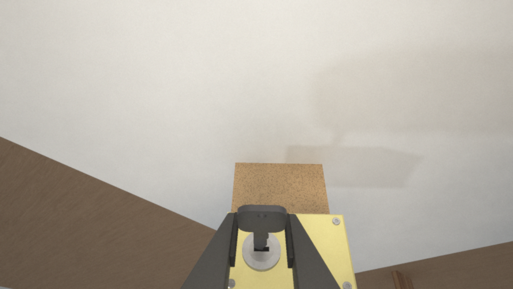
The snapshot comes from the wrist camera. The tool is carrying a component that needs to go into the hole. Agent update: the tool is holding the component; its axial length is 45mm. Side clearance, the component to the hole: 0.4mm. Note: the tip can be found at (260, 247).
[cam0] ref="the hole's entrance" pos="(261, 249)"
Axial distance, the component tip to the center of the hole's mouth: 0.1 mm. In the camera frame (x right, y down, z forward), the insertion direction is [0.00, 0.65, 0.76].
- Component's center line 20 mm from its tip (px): (261, 232)
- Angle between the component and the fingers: 71°
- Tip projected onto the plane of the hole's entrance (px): (260, 247)
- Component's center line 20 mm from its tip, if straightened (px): (261, 232)
